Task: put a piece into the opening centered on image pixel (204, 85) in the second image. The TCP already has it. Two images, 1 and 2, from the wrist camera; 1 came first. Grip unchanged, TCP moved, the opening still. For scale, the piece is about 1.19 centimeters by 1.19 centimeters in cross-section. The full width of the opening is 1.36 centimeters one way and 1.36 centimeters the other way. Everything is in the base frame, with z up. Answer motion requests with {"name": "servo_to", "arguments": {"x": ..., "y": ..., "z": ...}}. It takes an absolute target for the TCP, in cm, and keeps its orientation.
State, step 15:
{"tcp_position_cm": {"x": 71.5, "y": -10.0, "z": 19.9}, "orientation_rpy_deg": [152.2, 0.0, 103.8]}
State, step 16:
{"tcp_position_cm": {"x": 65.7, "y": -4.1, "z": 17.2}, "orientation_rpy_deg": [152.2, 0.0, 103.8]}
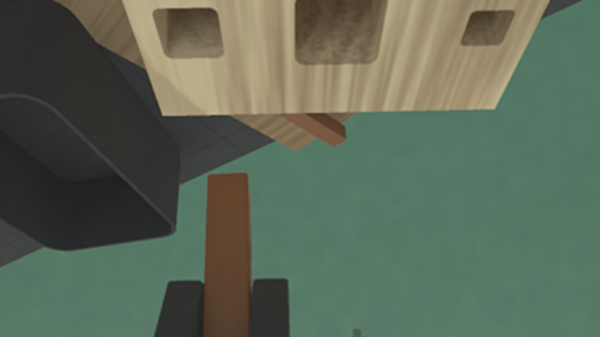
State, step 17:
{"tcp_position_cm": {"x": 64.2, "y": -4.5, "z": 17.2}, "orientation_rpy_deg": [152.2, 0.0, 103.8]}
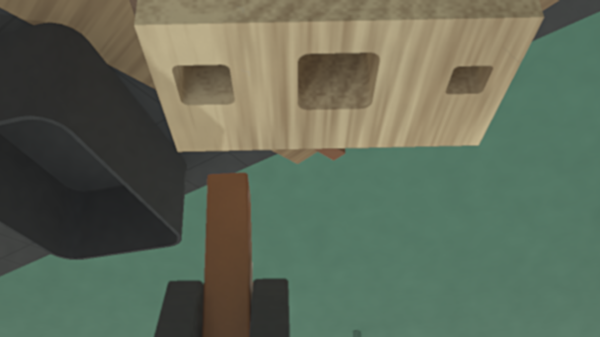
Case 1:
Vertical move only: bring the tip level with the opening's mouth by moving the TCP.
{"name": "servo_to", "arguments": {"x": 64.2, "y": -4.5, "z": 16.7}}
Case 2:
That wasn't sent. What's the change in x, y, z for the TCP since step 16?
{"x": -1.5, "y": -0.4, "z": 0.0}
